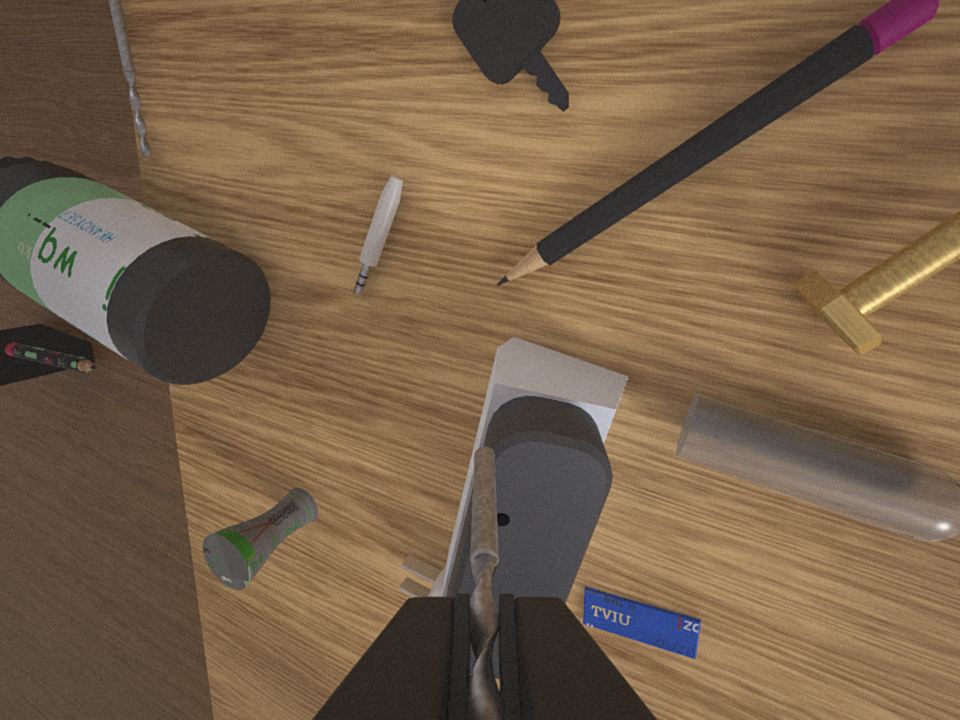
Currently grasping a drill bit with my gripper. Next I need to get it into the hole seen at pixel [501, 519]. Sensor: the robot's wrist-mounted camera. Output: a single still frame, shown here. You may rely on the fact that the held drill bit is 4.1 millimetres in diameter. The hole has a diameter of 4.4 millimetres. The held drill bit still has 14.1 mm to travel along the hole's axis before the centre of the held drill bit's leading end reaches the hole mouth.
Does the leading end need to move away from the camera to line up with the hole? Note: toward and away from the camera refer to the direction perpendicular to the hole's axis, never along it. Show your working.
Leading end at (484, 454), hole at (501, 519)
Gap along the axis ≈ 14.1 mm
Pushed straight in, it lands at (487, 419)
Its miss has a component of 98.9 px toward the camera
Scale that way ≈ 3.46 px/mm
Offset = 98.9 / 3.46 = 28.6 mm
Final answer: yes
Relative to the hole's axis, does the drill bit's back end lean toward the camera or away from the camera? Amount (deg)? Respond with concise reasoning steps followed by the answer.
If it were straight, the drill bit would be seen about 34° from end-on
It's seen about 34° from end-on
Its back end leans 34 - 34 = 0°
Final answer: 0°
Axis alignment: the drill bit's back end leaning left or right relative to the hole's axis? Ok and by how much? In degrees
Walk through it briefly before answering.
Leading end at (484, 454)
30 mm back along its center line: (484, 576)
If it were straight, that would be at (472, 576)
The difference has a component of 11.8 px right
At about 7.18 px/mm, that's 11.8 / 7.18 = 1.6 mm
Its back end leans asin(1.6 / 30) = 3° that way, so its leading end points left
Final answer: right, 3°
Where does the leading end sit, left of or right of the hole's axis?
left
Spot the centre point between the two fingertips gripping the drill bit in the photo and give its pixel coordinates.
(484, 617)
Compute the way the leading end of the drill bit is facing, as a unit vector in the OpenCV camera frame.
[0.00, -0.38, 0.93]
